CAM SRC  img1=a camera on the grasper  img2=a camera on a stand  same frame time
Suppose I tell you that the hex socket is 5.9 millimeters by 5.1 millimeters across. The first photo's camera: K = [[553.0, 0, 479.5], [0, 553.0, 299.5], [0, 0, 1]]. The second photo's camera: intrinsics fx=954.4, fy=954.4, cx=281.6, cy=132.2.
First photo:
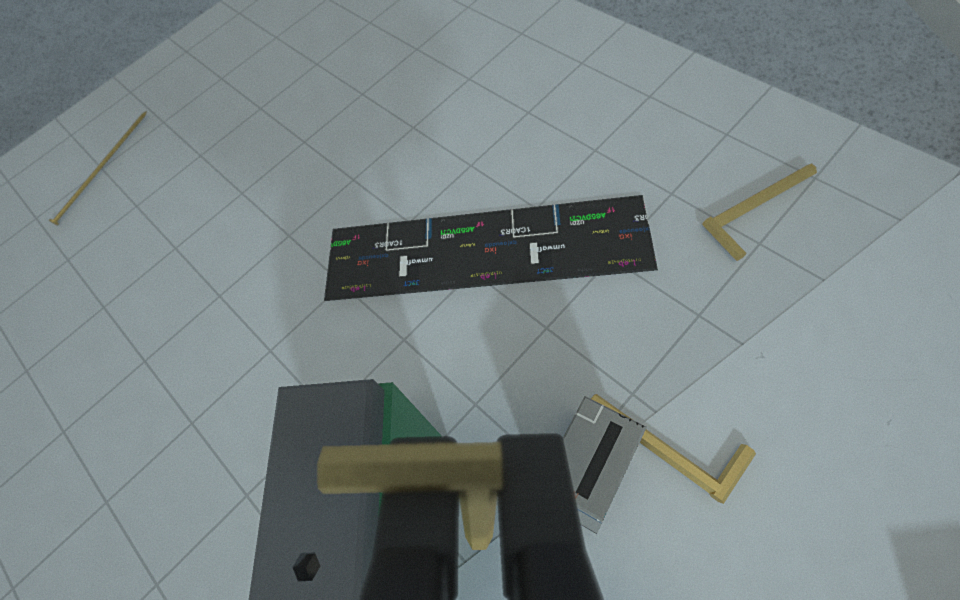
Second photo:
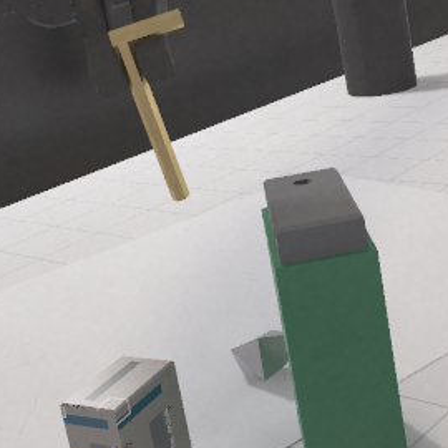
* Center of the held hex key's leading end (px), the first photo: (479, 537)
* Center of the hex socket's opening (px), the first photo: (306, 566)
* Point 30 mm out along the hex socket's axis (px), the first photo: (219, 561)
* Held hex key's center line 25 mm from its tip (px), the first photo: (478, 509)
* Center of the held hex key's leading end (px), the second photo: (181, 198)
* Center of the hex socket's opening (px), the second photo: (301, 182)
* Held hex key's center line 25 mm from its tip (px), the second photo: (151, 118)
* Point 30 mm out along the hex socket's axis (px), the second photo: (285, 82)
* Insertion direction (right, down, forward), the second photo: [0.16, 0.96, 0.22]
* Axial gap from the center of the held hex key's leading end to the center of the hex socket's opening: 2.8 mm
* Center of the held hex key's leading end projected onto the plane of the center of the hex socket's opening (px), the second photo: (183, 207)
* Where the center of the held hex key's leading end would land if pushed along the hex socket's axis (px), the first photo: (481, 538)
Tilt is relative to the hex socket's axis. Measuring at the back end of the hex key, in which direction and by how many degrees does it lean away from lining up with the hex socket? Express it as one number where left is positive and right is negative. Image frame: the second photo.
+8.8°
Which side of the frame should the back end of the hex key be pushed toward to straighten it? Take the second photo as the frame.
Right
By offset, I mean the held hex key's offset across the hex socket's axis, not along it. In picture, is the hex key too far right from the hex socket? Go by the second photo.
No
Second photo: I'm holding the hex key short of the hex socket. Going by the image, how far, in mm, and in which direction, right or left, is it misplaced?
34.8 mm, left
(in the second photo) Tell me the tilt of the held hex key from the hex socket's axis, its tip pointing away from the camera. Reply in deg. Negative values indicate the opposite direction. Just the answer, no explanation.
4.5
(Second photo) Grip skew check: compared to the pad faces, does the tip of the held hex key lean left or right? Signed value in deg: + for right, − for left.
0.0
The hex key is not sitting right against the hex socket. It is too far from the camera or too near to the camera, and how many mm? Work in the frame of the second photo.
Too near to the camera, by 3.6 mm.
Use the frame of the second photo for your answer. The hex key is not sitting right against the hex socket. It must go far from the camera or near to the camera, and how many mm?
Far from the camera, by 3.6 mm.
